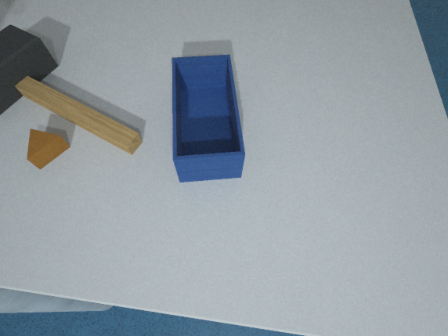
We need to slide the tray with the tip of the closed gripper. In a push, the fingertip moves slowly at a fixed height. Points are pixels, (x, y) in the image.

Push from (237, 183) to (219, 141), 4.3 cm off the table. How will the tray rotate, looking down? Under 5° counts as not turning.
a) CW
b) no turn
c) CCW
b
